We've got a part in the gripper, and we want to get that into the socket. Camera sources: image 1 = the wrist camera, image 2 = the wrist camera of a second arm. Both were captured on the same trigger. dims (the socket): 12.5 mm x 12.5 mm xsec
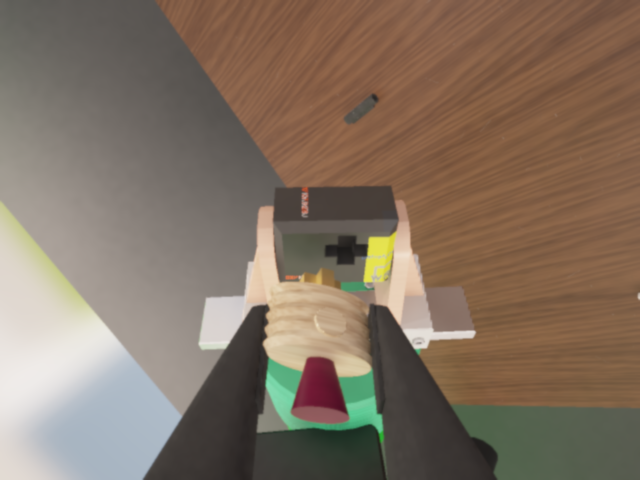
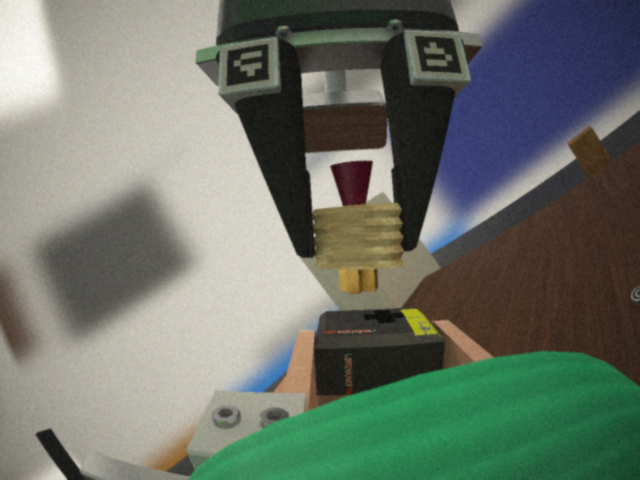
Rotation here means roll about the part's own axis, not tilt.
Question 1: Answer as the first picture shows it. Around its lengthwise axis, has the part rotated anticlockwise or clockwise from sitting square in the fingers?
Clockwise

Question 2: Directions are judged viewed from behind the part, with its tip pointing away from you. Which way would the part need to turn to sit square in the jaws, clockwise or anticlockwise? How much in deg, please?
Anticlockwise, 22°

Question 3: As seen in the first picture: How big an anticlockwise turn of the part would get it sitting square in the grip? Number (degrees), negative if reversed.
+22

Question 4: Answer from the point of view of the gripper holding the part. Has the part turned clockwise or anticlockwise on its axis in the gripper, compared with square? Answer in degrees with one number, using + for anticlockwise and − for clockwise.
-22
